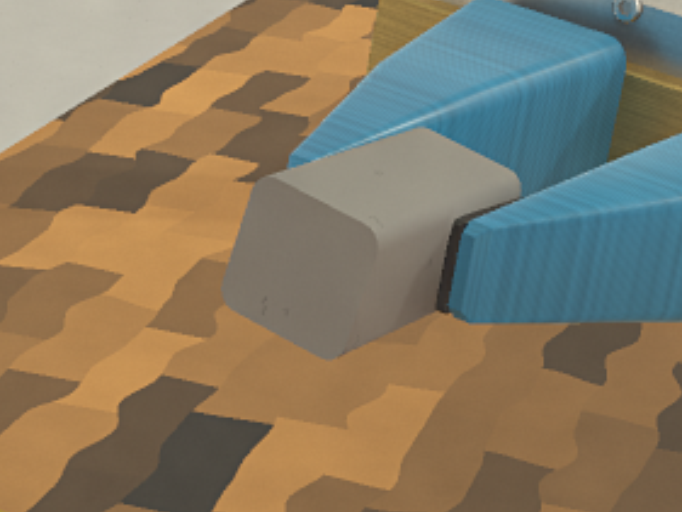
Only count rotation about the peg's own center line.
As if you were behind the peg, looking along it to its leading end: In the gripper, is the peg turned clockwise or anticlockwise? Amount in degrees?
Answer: Anticlockwise, 8°
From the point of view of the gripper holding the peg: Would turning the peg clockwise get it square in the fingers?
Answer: Yes
